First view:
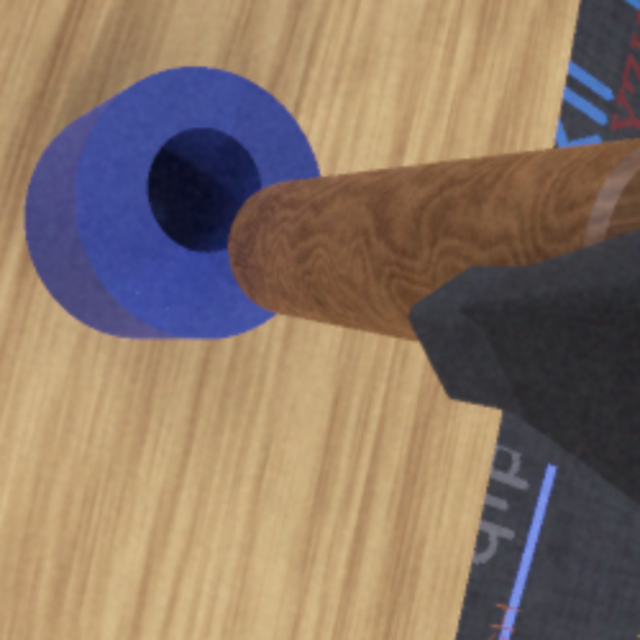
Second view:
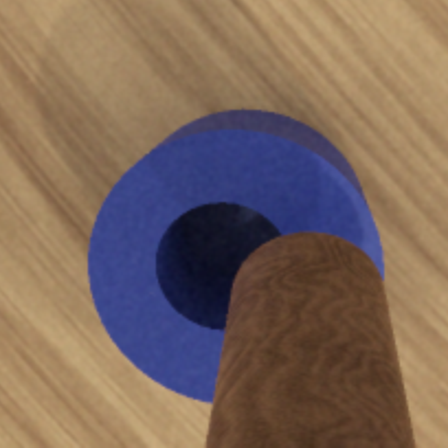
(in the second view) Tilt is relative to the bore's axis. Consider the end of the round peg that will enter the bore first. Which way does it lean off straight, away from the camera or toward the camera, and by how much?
Toward the camera, 9°

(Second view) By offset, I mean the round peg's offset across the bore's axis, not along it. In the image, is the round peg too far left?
No

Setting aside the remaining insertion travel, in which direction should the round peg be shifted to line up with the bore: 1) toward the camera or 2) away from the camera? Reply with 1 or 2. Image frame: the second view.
2
